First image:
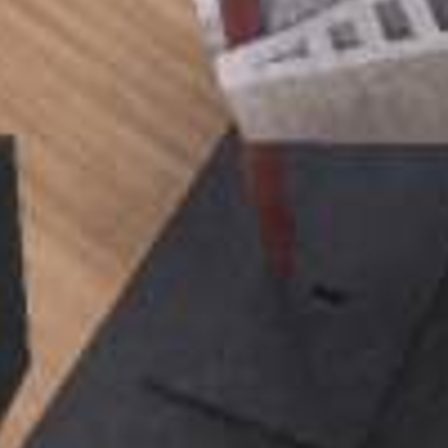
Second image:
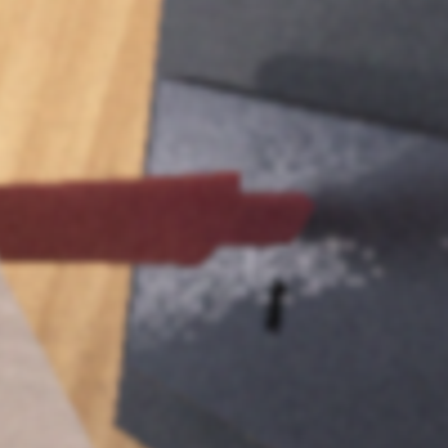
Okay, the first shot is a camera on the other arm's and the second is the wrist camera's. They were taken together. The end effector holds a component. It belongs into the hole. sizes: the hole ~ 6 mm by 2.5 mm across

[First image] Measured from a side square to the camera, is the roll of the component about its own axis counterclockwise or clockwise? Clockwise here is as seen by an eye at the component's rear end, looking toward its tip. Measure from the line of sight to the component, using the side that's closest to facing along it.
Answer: Counterclockwise

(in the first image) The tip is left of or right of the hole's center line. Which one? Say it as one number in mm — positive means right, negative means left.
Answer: -7.8

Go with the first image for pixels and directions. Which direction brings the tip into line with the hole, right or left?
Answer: Right

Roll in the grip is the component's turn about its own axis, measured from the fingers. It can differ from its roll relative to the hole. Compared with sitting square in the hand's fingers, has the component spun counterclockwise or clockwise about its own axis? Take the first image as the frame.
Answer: Counterclockwise

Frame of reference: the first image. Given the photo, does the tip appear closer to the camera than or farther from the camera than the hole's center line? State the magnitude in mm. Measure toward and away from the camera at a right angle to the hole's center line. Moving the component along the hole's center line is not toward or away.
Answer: 6.8 mm farther

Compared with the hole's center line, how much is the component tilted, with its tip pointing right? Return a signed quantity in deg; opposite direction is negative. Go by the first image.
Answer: +1.4

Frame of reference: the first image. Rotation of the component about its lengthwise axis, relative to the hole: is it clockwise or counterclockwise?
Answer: Clockwise
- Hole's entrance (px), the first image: [329, 295]
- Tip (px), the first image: [280, 265]
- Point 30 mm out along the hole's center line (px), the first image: [321, 185]
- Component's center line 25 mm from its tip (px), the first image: [265, 173]
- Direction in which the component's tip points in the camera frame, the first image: [0.03, 0.69, 0.73]
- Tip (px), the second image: [298, 218]
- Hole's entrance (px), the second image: [275, 306]
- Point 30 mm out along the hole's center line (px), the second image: [28, 325]
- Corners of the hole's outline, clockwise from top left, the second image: [271, 276], [287, 282], [279, 336], [263, 329]
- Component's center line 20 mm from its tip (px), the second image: [133, 221]
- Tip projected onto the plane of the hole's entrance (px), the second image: [301, 218]
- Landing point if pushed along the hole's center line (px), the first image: [280, 267]

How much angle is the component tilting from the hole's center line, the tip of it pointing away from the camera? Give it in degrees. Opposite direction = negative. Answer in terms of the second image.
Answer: +0.4

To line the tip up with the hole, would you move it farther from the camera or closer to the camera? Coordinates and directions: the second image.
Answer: Farther

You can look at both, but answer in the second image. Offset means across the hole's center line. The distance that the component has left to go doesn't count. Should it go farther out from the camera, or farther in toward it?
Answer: Farther out from the camera, 4.9 mm.
